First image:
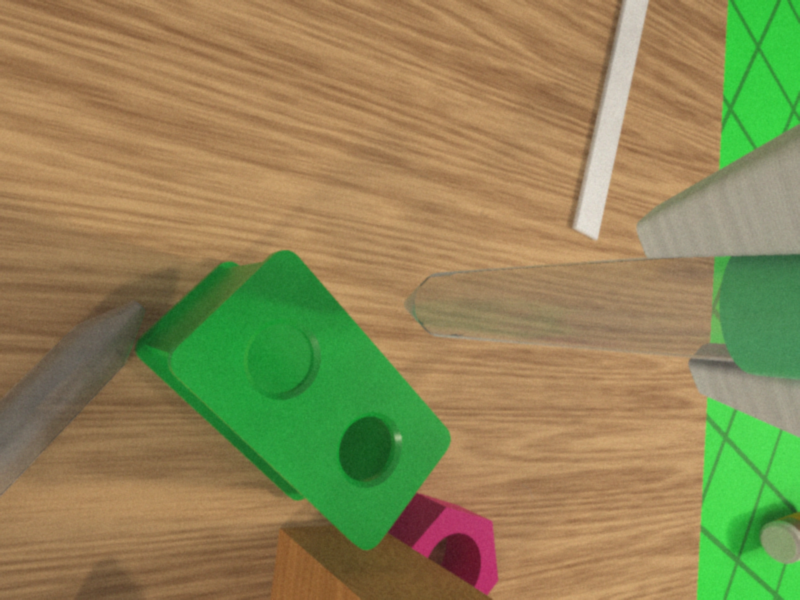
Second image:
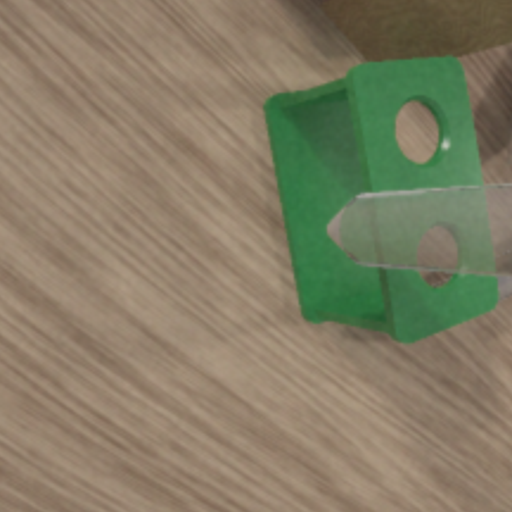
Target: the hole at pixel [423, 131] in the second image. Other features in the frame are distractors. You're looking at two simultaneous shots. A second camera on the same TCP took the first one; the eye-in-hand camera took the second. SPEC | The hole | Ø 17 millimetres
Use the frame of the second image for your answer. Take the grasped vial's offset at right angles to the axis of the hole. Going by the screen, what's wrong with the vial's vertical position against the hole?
It's low
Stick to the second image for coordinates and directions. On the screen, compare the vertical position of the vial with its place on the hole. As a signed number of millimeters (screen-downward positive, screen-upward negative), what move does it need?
-22 mm
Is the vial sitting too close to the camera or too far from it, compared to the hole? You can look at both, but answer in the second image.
Too close
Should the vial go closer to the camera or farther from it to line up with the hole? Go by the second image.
Farther
